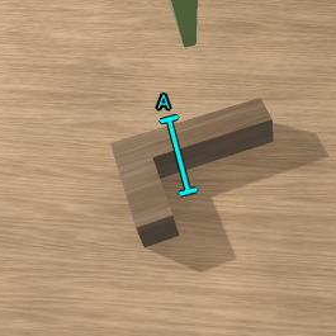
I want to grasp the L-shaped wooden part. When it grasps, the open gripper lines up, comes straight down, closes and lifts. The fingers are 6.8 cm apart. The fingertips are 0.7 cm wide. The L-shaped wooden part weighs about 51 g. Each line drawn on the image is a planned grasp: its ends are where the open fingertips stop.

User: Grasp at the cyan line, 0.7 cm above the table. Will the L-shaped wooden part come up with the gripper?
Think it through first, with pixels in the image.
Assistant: Open fingertips: [169, 119] and [188, 191]
Way in: clear.
The fingers overlap it by 1.7 cm from their tips.
Width at the pads: 2.3 cm
Once gripped, the pads press on it about 5° from head-on.
Weight: about 51 g
Center of mass: [181, 160], 1.1 cm horizontally from the middle of where it's gripped
The pads can hold that.
Answer: Yes
